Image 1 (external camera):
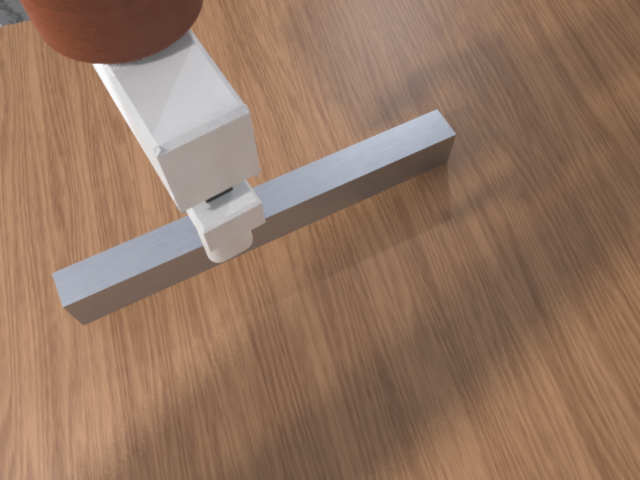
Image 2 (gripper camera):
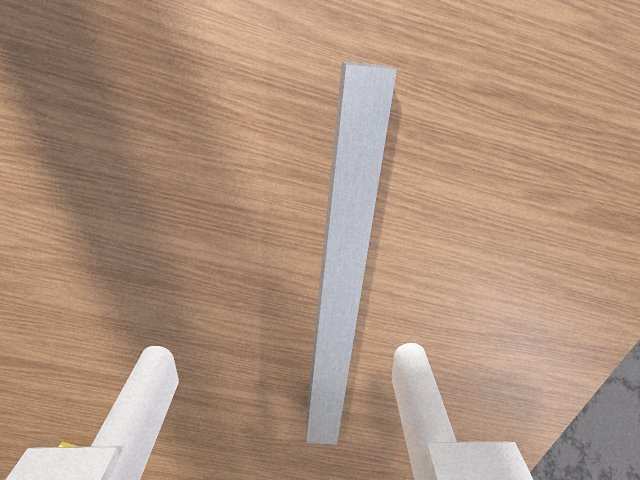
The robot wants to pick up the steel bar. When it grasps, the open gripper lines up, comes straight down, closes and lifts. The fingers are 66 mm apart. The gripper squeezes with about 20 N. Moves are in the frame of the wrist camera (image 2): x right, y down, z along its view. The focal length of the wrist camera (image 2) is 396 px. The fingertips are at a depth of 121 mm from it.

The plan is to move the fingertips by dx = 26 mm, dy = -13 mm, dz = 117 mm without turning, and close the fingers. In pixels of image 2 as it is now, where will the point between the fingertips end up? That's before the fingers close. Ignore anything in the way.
[345, 282]

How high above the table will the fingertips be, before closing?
9 mm

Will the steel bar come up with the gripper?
Yes.

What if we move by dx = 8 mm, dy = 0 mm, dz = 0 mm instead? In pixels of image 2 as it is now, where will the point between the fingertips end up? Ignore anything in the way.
[309, 365]

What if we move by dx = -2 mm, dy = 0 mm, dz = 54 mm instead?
[290, 327]

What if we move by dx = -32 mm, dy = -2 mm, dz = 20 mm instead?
[201, 342]
